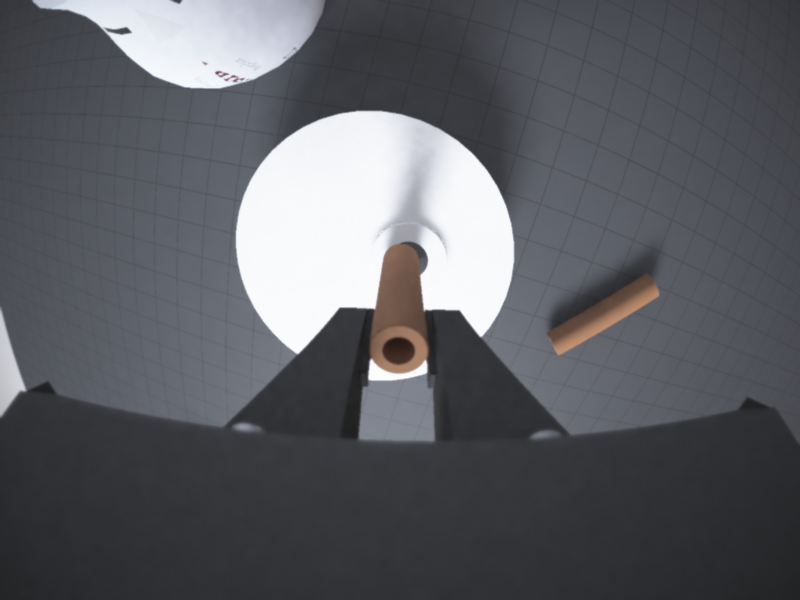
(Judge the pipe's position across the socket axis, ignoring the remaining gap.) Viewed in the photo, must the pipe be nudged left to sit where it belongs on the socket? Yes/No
No

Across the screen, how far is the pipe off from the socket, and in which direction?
3 mm to the left

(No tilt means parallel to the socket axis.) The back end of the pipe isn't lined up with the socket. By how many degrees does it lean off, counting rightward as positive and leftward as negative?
+5°

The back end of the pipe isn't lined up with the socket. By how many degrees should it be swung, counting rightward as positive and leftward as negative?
-5°
